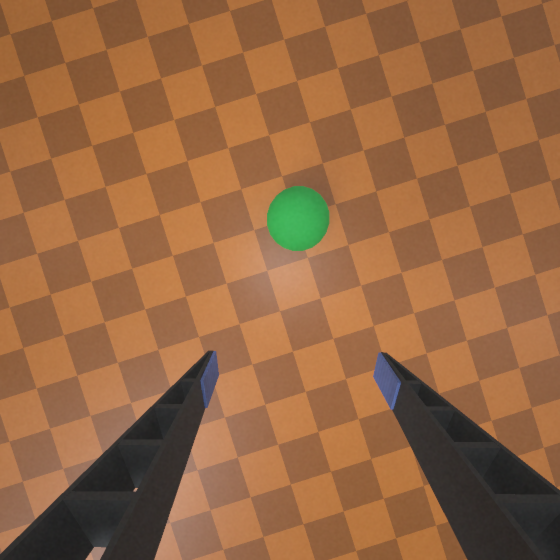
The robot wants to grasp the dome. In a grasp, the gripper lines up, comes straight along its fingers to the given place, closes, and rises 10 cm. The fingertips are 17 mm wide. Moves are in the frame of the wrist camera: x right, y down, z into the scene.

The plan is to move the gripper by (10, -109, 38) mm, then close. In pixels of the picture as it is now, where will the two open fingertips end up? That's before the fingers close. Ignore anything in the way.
(247, 191) and (363, 193)

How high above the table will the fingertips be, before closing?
20 mm

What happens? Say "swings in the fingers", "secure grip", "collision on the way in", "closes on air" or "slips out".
slips out
